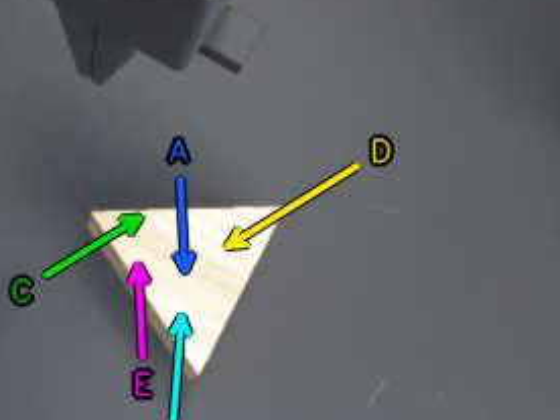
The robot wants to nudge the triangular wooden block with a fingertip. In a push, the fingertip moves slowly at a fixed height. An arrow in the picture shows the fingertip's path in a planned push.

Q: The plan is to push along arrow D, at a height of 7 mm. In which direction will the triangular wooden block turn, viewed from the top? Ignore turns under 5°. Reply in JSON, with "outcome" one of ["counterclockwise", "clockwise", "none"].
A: {"outcome": "none"}
